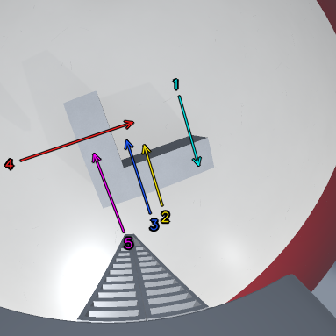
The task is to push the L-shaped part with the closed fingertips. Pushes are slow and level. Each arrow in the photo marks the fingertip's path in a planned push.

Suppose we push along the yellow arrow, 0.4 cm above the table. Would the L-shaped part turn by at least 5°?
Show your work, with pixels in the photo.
The push goes from (162, 205) to (144, 145).
In the photo, it goes mostly up.
The center of mass is at (131, 155).
The push's line passes right of the center of mass.
Pushing up, right of the center of mass, turns it counterclockwise.
Answer: Yes.
